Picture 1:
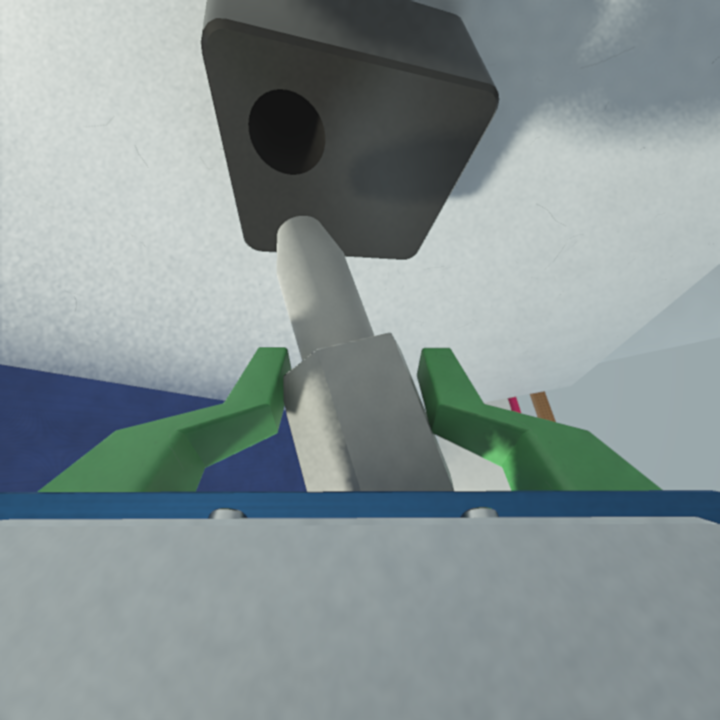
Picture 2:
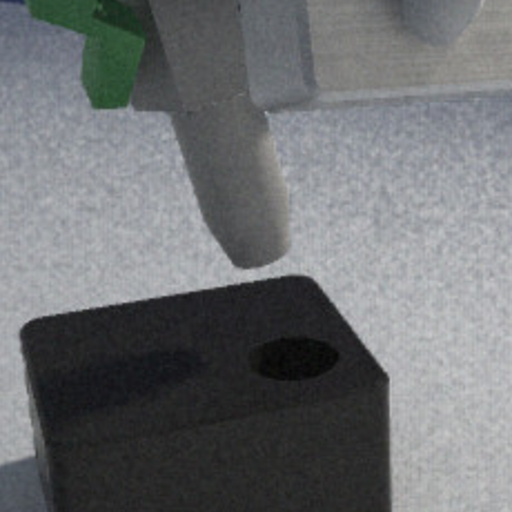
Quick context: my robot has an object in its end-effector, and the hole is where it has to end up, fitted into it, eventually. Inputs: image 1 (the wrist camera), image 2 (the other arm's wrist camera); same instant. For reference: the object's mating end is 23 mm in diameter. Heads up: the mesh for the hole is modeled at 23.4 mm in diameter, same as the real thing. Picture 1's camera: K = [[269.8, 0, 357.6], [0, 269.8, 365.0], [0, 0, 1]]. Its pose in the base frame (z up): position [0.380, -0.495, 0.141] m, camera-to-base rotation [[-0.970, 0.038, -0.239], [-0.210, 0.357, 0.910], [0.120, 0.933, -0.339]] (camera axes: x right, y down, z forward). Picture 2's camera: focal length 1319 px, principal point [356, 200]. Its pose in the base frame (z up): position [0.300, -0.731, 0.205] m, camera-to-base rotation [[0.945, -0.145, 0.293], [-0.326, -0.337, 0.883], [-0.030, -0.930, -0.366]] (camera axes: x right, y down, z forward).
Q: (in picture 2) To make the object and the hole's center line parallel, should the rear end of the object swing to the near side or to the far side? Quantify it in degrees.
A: far side, 1°

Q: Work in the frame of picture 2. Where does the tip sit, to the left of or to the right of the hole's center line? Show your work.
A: Tip at [260, 253], hole at [293, 358]
Gap along the axis ≈ 23.6 mm
Pushed straight in, it lands at [265, 334]
Its miss has a component of 25.7 px left
Scale that way ≈ 3.82 px/mm
Offset = 25.7 / 3.82 = 6.7 mm
So: left

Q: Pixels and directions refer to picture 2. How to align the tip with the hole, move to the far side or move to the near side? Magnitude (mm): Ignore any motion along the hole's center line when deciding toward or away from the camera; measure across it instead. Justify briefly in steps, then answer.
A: Picture 2: tip at [260, 253], hole at [293, 358]
Picture 1: tip at [300, 235], hole at [288, 137]
Let g be the gap along the axis, d the offset away from picture 2's camera, and s the offset to the right in picture 2
s ≈ -6.7 mm
In picture 2 it looks 27.5 mm out along the axis: 0.88 g + 0.47 d + 0.01 s = 27.5
In picture 1 it looks 25.3 mm out along the axis: 0.5 g + 0.83 d - 0.24 s = 25.3
Solving: g = 23.7 mm, d = 14.3 mm
So: near side, 14.3 mm

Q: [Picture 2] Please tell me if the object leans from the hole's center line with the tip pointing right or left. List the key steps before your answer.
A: Tip at [260, 253]
50 mm back along its center line: [205, 76]
If it were straight, that would be at [249, 68]
The difference has a component of 44.3 px left
At about 4.07 px/mm, that's 44.3 / 4.07 = 10.9 mm
Its rear end leans asin(10.9 / 50) = 13° that way, so its tip points right
So: right
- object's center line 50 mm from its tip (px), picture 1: [346, 370]
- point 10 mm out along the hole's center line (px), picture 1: [289, 158]
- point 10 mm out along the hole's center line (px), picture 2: [291, 323]
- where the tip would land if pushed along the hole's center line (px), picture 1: [297, 186]
